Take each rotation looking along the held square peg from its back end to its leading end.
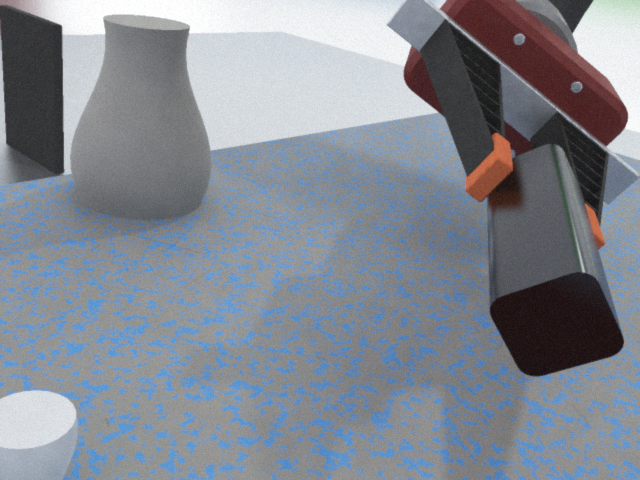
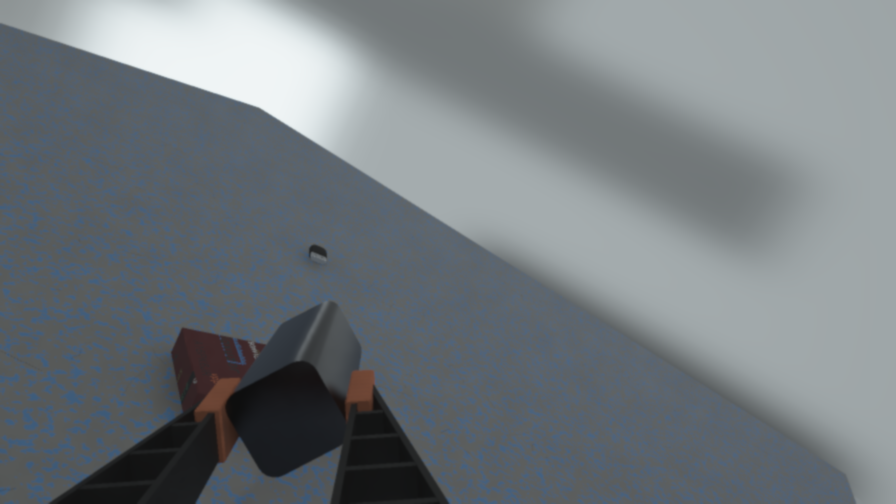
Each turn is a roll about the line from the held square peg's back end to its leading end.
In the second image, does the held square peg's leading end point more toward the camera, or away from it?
Away
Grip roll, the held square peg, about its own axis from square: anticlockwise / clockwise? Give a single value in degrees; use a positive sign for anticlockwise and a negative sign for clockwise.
25
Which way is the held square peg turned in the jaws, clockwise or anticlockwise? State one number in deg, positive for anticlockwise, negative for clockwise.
25
